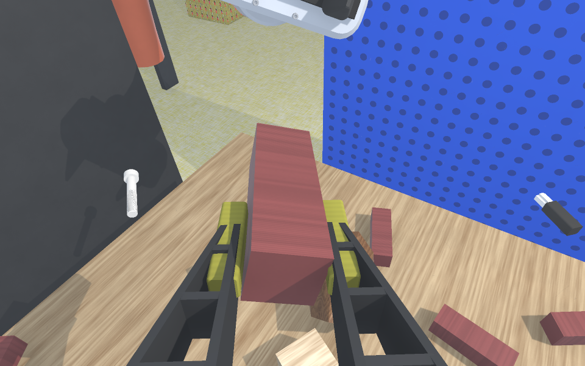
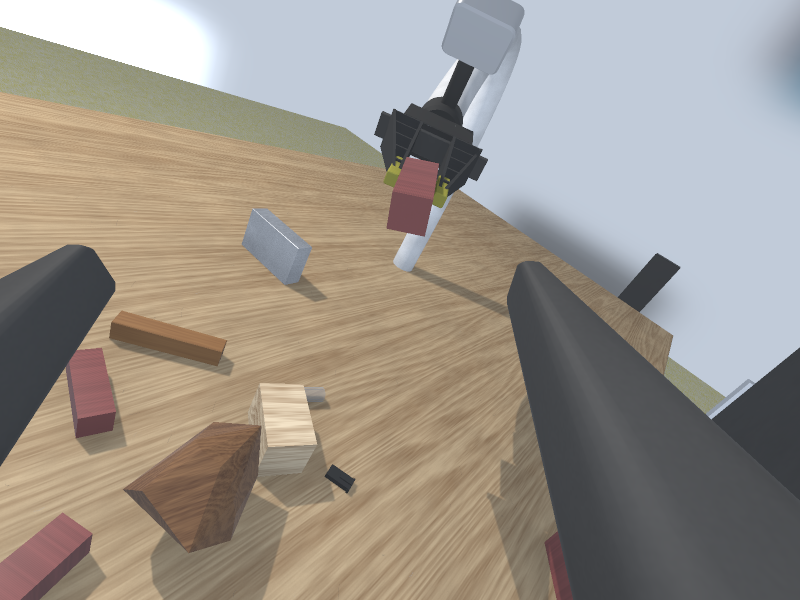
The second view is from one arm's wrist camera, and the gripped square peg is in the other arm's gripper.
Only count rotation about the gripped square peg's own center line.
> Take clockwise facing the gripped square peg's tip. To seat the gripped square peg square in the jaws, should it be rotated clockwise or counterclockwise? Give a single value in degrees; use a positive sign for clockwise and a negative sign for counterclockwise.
12
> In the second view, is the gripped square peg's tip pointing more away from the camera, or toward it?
toward
